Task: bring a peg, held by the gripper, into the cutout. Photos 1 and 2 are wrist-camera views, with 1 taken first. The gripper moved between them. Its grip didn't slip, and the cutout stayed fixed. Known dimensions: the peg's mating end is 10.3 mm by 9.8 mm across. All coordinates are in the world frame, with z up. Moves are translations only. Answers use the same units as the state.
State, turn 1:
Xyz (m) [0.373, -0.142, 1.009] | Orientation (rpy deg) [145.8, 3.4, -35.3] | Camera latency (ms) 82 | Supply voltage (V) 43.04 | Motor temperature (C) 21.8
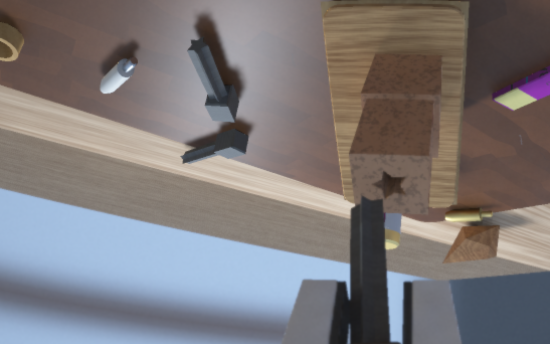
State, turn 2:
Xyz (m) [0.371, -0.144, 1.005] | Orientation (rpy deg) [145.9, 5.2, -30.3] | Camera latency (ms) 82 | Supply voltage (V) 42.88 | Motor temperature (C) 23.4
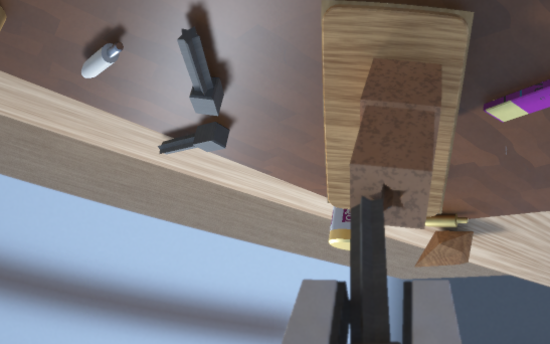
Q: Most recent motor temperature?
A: 23.4 C
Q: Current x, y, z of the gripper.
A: [0.371, -0.144, 1.005]
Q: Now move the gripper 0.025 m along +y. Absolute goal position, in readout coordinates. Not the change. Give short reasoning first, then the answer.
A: Now at [0.371, -0.144, 1.005]
Move by [0.000, 0.025, 0.000]
x: 0.371 + 0.000 = 0.371
y: -0.144 + 0.025 = -0.119
z: 1.005 + 0.000 = 1.005
So: [0.371, -0.119, 1.005]
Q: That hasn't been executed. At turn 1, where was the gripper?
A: [0.373, -0.142, 1.009]
